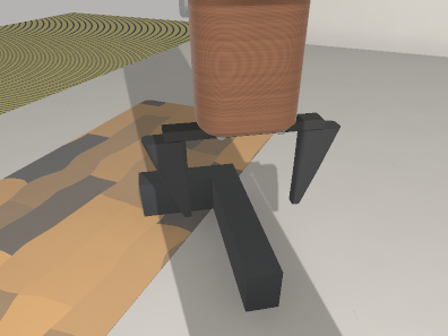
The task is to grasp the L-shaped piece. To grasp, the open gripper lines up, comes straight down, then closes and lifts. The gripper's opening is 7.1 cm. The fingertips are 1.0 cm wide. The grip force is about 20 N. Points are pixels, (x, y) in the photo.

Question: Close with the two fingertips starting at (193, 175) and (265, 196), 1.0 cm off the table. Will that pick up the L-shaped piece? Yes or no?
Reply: No
